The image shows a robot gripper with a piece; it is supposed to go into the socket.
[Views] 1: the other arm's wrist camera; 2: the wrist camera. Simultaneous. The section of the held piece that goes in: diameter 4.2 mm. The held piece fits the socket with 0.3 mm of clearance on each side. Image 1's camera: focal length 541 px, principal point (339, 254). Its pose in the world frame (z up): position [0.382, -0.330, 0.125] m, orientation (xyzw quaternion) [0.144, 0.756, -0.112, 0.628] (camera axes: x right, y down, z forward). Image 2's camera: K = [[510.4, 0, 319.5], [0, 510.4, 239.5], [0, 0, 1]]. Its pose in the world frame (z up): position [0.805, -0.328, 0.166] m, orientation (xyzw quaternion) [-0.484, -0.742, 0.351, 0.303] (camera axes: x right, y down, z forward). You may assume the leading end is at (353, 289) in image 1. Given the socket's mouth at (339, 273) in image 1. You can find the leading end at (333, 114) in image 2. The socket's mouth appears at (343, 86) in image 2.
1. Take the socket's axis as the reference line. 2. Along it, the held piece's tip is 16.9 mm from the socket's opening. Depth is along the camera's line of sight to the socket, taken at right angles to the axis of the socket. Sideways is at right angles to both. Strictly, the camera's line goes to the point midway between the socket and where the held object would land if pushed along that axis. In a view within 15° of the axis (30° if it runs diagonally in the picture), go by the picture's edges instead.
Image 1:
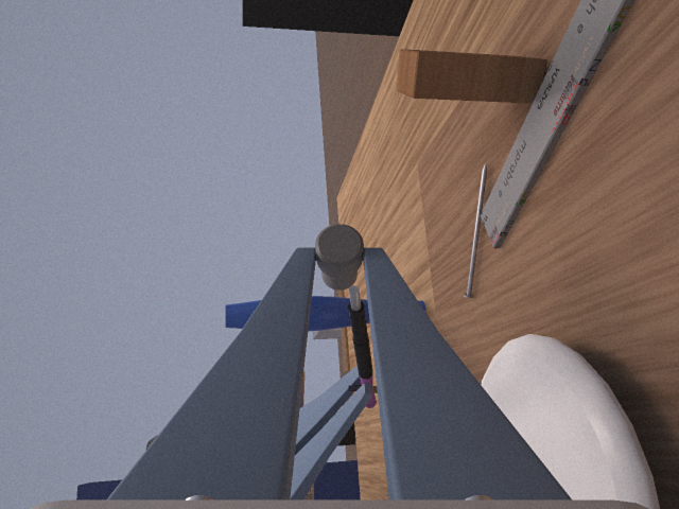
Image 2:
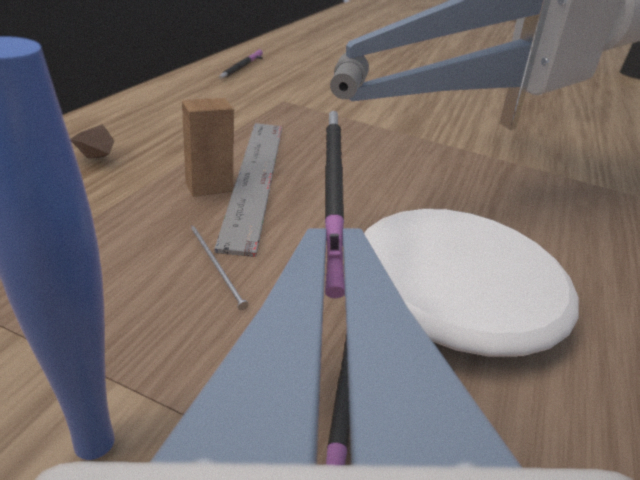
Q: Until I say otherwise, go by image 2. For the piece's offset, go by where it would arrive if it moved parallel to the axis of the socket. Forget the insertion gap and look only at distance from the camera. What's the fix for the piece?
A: Move it toward the camera.

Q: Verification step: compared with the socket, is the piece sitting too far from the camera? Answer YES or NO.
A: YES

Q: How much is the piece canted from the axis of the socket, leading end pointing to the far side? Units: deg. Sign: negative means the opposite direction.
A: 0

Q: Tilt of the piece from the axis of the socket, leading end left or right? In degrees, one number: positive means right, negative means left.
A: -15

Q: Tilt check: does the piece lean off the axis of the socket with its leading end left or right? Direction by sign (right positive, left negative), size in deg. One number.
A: -15

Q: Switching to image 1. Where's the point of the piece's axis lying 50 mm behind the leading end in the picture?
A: (363, 353)

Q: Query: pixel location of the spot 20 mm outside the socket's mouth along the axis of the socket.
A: (339, 294)

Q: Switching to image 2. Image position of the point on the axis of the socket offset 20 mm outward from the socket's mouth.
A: (333, 106)

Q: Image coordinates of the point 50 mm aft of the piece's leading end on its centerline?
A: (334, 188)

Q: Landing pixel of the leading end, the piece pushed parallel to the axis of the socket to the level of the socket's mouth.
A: (341, 97)

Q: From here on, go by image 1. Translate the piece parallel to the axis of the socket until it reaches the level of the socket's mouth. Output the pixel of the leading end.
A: (354, 271)

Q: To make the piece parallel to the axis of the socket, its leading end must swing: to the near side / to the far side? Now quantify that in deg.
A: near side, 14°

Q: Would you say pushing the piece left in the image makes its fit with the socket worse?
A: No

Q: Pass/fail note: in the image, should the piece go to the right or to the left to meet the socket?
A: To the left
